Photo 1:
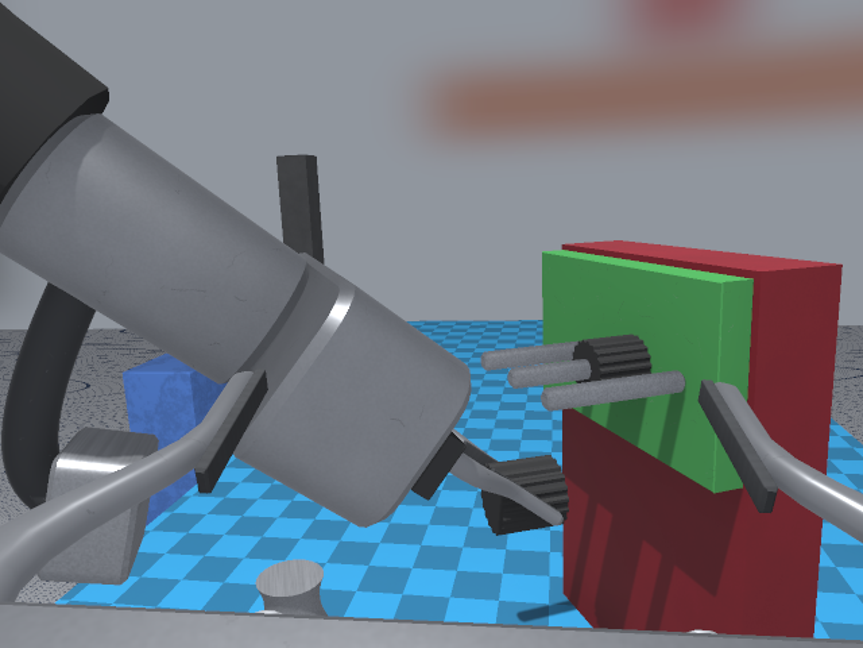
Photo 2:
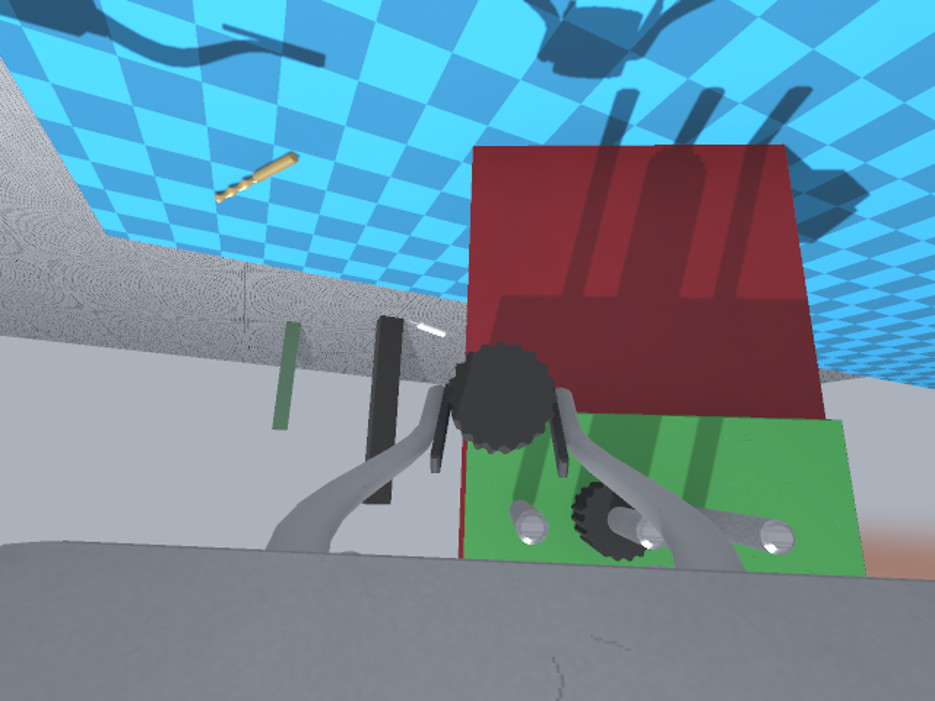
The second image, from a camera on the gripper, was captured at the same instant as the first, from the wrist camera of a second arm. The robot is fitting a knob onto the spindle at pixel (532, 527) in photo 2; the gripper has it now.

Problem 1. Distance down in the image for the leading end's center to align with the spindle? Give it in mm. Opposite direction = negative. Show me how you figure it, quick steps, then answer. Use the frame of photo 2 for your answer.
Leading end at (497, 408), spindle at (532, 527)
Gap along the axis ≈ 1.3 mm
Pushed straight on, it lands at (497, 408)
Its miss has a component of 118.6 px up in the image
Scale that way ≈ 3.84 px/mm
Offset = 118.6 / 3.84 = 30.9 mm
Answer: 30.9
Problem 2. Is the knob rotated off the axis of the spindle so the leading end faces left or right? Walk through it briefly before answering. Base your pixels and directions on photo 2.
Leading end at (497, 408)
20 mm back along its center line: (501, 397)
If it were straight, that would be at (497, 396)
The difference has a component of 3.6 px right
At about 4.28 px/mm, that's 3.6 / 4.28 = 0.8 mm
Its rear end leans asin(0.8 / 20) = 2° that way, so its leading end points left
Answer: left
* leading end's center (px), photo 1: (554, 489)
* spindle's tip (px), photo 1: (544, 400)
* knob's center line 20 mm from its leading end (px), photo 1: (501, 497)
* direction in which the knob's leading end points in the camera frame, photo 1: [0.97, -0.09, 0.24]
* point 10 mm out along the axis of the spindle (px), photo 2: (535, 531)
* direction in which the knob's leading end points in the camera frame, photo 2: [0.01, 0.25, 0.97]
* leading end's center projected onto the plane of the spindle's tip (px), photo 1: (557, 488)
